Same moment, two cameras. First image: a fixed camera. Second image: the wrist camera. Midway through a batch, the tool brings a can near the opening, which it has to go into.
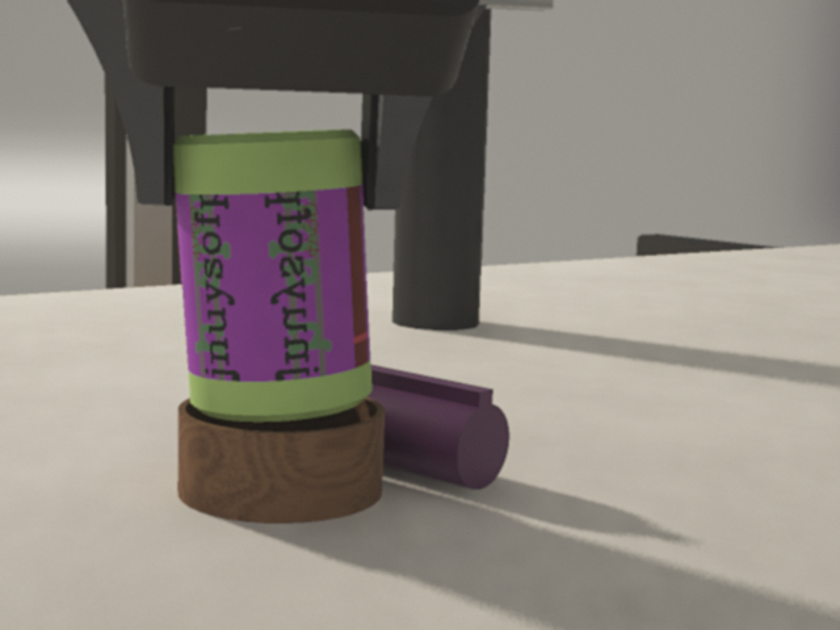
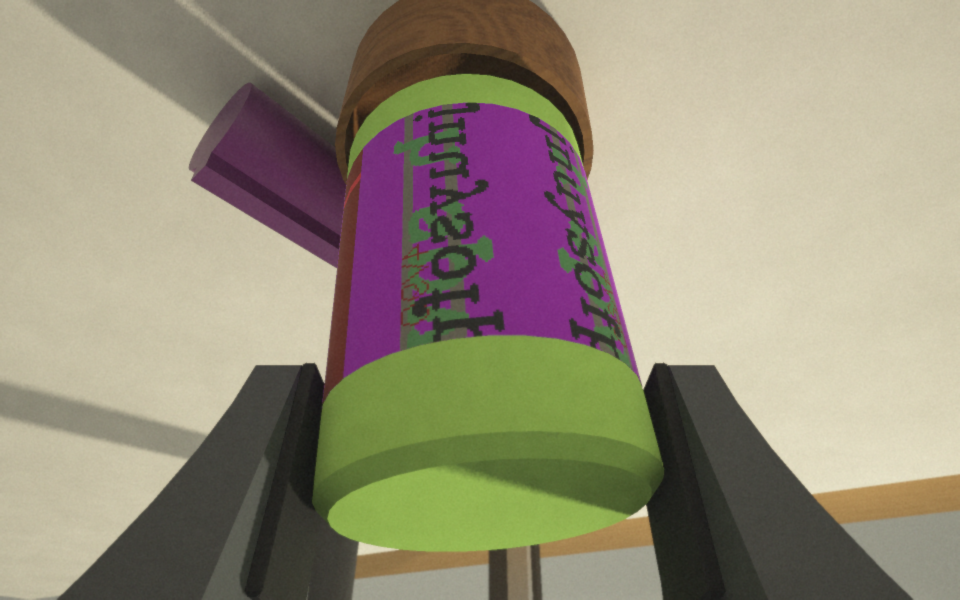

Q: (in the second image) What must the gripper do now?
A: Tilt the can's rear end 4° left, pivoting on its leading end. Then push it straight in.
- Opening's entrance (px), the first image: (282, 407)
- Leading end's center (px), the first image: (282, 400)
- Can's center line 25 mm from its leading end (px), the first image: (276, 300)
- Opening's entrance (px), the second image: (465, 165)
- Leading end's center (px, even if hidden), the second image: (464, 171)
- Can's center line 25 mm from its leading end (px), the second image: (472, 270)
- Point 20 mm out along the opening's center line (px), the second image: (462, 240)
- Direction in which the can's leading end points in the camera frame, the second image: [-0.07, -0.81, 0.59]
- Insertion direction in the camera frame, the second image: [0.00, -0.81, 0.59]
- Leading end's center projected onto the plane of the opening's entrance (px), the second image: (465, 166)
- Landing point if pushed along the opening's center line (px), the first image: (282, 407)
